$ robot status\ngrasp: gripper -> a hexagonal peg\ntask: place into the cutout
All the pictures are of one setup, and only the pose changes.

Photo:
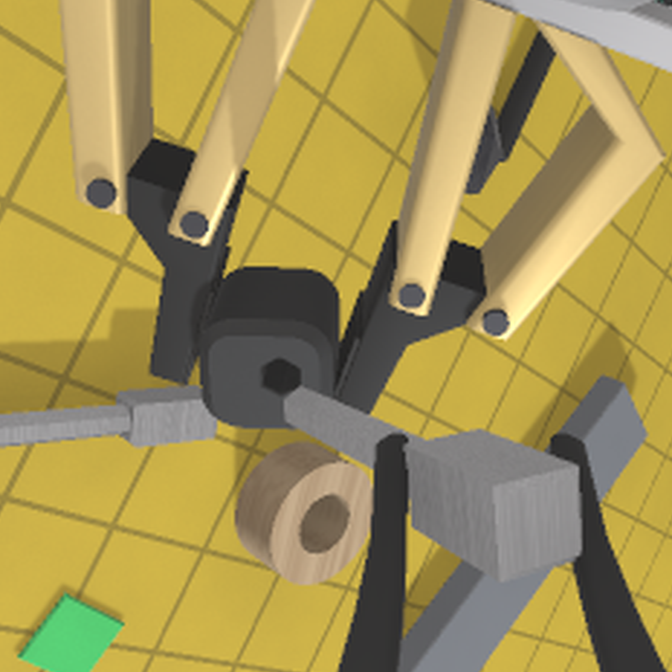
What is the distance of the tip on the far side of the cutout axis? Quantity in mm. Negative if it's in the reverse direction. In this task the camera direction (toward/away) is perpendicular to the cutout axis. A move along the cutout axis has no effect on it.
-2

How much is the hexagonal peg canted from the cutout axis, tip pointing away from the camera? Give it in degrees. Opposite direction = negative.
28.2

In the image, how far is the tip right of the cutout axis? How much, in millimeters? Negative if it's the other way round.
4
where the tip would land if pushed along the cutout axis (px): (307, 373)
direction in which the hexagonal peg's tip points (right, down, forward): [-0.44, -0.13, 0.89]

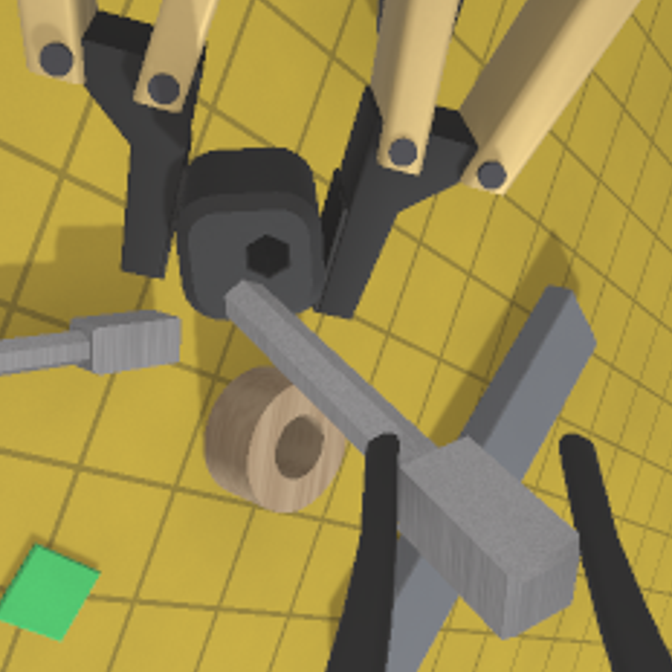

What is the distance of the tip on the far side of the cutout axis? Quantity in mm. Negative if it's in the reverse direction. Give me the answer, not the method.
3

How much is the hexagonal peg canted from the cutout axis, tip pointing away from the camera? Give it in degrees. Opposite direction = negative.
-1.3

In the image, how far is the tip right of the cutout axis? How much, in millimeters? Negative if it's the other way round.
-4
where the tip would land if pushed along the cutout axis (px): (243, 273)
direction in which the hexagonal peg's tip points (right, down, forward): [-0.57, -0.49, 0.66]

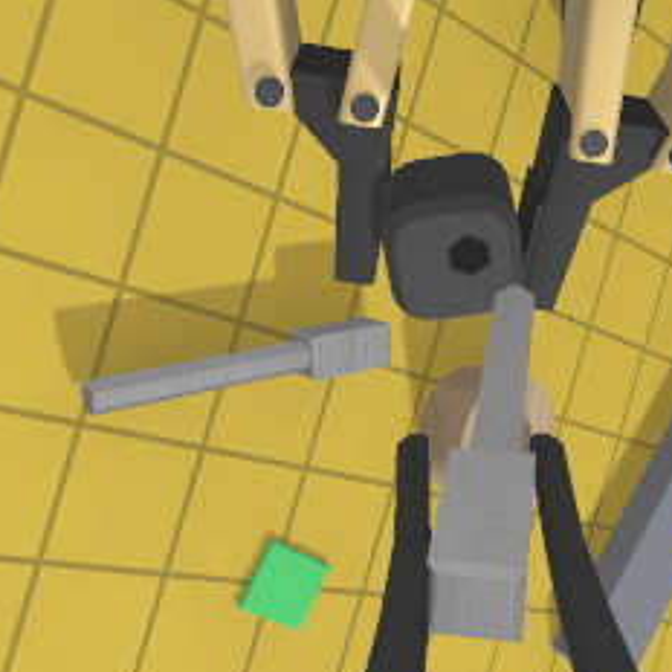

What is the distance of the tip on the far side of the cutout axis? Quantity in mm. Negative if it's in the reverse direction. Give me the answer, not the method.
5

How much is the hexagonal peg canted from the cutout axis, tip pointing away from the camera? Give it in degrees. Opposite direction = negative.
3.5

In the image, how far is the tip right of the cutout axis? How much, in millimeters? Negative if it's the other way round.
6
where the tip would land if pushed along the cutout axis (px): (510, 278)
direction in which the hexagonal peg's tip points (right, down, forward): [0.14, -0.49, 0.86]
